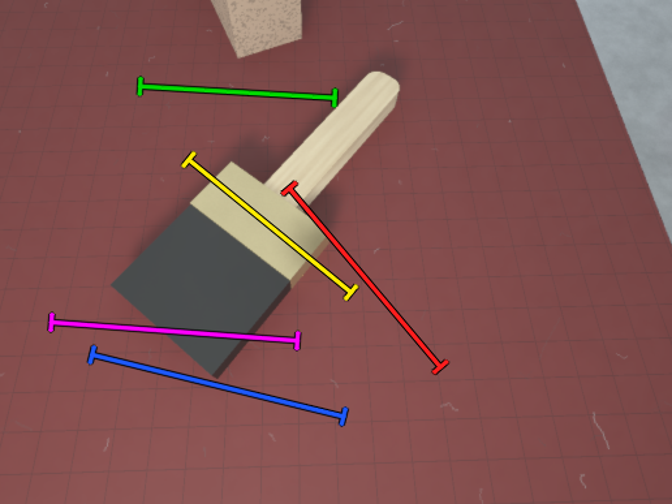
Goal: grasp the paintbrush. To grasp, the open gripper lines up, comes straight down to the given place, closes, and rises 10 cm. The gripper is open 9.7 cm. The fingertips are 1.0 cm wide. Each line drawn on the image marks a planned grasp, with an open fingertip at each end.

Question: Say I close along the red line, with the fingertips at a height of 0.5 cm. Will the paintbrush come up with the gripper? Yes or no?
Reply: No
